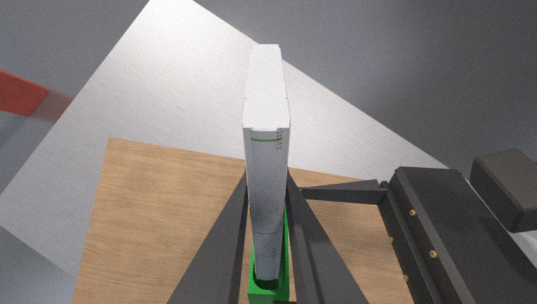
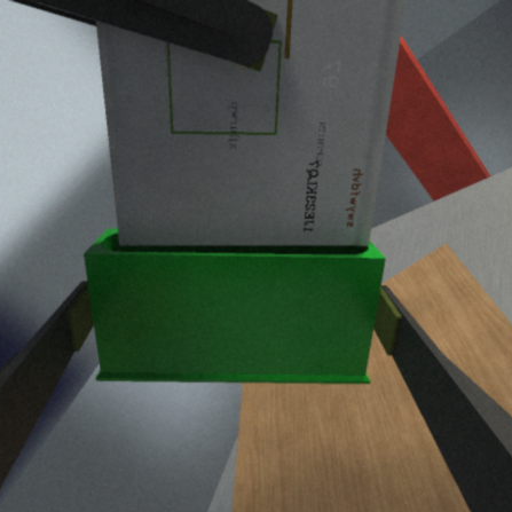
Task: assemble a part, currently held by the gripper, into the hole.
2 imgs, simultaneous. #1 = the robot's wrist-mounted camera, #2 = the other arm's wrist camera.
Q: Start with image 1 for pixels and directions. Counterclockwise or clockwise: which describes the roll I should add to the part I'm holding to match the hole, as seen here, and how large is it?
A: Clockwise, 3°.

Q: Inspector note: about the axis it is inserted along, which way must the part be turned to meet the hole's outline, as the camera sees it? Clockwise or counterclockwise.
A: clockwise

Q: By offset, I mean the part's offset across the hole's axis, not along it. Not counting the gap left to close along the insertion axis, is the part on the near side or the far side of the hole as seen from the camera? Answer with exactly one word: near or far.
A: far

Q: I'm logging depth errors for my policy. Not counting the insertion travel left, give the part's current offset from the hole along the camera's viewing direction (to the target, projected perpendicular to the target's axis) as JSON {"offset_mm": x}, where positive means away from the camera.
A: {"offset_mm": 2.8}

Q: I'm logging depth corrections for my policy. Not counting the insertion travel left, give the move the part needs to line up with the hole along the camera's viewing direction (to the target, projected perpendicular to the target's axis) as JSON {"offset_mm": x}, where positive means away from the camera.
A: {"offset_mm": -2.8}

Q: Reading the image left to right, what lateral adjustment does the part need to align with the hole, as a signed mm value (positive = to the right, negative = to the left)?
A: +2.9 mm

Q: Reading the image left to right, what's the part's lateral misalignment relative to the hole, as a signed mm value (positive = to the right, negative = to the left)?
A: -2.9 mm

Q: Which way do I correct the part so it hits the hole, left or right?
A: right
